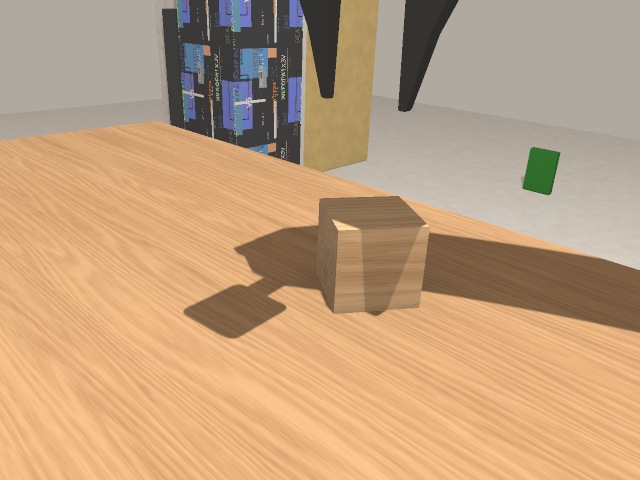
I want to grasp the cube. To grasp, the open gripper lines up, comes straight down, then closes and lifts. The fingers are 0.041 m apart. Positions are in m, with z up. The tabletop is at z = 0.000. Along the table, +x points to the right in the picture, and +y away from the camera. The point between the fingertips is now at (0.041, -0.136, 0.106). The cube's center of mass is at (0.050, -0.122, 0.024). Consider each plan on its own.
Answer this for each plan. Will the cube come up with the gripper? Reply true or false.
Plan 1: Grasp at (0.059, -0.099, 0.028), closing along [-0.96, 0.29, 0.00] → false
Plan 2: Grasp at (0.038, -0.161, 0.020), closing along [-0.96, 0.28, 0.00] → false
